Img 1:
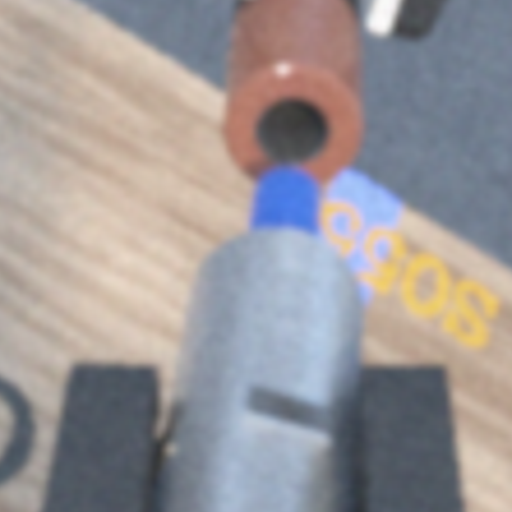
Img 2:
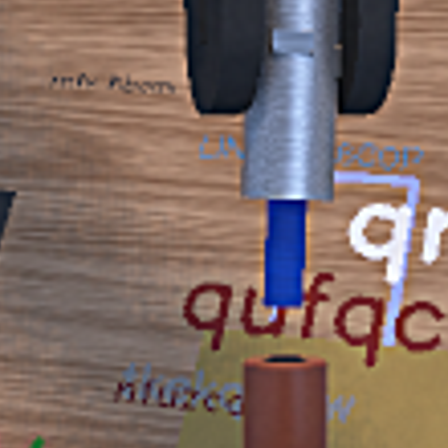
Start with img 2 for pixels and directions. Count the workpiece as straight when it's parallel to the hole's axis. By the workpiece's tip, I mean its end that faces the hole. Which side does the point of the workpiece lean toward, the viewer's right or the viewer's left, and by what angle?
The viewer's left, 2°

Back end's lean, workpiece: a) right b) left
a

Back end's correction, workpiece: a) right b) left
b

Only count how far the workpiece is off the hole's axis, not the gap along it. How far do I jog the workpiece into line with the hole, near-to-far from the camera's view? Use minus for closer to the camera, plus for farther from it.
-1.5 mm
